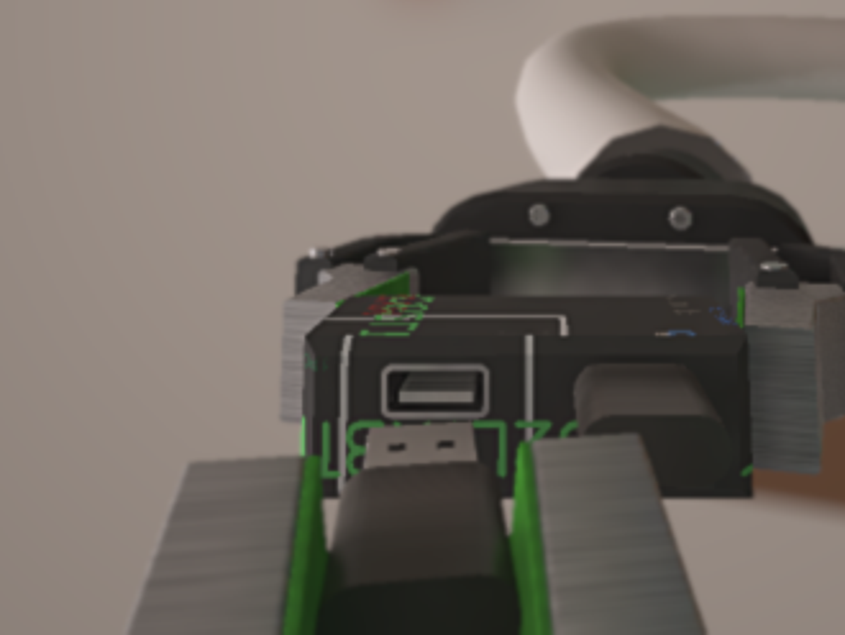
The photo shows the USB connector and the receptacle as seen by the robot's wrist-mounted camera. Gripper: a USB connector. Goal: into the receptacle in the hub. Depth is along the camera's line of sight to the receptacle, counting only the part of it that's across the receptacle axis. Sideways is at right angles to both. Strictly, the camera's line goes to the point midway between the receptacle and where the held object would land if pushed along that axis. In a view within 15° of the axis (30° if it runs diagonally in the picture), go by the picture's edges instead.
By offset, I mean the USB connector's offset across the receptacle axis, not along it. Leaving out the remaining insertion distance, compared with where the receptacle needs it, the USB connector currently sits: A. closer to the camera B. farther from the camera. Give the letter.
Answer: B
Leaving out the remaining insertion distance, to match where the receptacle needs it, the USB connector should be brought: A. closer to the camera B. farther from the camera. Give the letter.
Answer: A
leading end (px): (421, 443)
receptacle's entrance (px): (435, 391)
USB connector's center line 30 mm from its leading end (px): (419, 613)
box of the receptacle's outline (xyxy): [386, 370, 484, 412]
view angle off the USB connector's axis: 24 degrees
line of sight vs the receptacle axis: 19 degrees
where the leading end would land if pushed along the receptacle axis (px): (434, 409)
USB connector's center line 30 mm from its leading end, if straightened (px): (364, 588)
